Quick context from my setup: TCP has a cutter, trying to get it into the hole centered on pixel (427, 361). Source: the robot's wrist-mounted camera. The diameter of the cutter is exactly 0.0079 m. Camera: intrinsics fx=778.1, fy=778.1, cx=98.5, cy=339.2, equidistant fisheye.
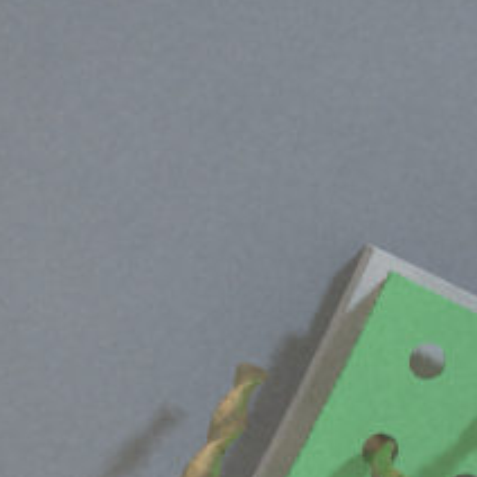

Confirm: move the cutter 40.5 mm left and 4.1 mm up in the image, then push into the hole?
Not yet. That move goes the wrong way. Swing the cutter's rear end 12° right and 21° up in the image, pivoting on its leading end. Move the cutter 40.5 mm right and 4.1 mm up in the image. Then push it straight in.
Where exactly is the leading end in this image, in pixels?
x=253, y=371
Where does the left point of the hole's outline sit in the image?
x=409, y=360
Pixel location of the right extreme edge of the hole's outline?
x=445, y=362
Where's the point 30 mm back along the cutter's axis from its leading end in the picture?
x=214, y=454
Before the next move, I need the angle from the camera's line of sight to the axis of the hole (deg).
17°
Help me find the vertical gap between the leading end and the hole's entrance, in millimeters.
1.0 mm
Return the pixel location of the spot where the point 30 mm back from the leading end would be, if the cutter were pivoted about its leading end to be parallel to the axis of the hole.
x=246, y=410
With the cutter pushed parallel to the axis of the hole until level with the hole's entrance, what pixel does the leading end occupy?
x=253, y=370
